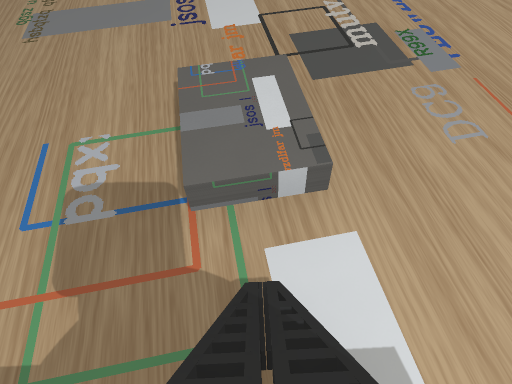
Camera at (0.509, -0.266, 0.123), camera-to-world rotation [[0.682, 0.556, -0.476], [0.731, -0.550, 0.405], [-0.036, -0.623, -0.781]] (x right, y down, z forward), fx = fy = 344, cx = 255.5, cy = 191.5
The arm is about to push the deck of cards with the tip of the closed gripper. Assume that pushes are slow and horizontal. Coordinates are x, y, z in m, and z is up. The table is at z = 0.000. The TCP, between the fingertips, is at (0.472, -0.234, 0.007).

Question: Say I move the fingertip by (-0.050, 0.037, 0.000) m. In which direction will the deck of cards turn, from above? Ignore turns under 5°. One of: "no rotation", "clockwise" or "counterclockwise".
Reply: no rotation

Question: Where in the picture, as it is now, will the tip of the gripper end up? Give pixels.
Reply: (245, 161)

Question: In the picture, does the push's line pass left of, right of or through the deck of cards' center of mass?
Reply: Through it
